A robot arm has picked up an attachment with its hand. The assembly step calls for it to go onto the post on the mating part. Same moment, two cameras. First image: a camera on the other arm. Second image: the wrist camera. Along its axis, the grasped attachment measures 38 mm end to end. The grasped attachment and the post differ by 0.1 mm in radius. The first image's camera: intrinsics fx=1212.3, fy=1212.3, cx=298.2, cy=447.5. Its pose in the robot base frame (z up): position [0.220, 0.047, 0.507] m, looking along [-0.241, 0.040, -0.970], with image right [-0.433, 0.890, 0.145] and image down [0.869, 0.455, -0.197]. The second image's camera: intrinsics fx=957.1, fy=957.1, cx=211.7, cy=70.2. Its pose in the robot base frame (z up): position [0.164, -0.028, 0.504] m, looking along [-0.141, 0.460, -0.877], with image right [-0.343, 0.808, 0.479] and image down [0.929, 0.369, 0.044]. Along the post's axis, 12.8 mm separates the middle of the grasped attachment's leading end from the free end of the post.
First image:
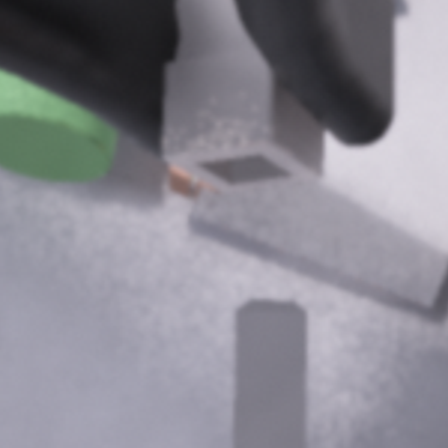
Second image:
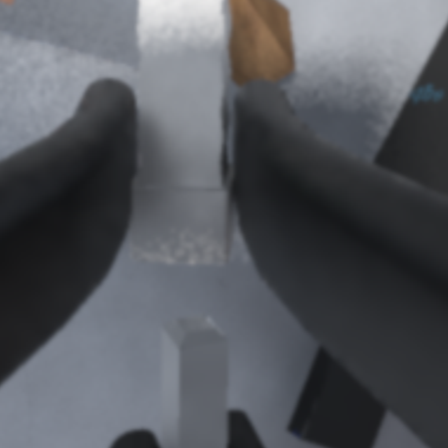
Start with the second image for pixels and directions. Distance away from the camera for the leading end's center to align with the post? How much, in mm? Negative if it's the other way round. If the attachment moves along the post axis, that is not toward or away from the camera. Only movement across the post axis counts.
+4

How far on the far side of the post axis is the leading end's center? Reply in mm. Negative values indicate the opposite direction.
-4

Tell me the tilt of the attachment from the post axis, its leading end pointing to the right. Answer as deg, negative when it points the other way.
0

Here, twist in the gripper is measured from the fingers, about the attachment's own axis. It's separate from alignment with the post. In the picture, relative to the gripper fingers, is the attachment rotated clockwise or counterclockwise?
It's rotated clockwise.

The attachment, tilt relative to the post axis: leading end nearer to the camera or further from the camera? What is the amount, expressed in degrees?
nearer, 2 degrees

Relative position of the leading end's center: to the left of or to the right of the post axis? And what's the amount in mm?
left, 2 mm

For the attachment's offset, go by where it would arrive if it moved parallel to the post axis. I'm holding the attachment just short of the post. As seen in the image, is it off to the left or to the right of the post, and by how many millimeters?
To the left, 2 mm

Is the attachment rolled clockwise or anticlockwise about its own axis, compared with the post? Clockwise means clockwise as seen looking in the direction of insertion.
clockwise

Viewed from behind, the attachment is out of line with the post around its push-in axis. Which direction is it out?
Clockwise
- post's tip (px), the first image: (271, 303)
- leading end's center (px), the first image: (245, 170)
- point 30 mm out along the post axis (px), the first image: (275, 14)
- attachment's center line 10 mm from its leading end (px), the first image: (247, 72)
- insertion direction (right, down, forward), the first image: [-0.01, 1.00, -0.06]
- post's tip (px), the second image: (195, 323)
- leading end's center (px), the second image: (184, 246)
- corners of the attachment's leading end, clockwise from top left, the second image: (145, 228), (235, 232), (227, 266), (128, 261)
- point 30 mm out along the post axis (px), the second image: (197, 109)
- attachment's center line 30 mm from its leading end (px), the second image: (185, 15)
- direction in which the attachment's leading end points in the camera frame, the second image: [-0.01, 0.99, 0.17]
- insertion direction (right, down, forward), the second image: [-0.02, 0.98, 0.20]
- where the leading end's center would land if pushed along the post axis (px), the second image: (183, 337)
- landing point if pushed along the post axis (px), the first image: (243, 297)
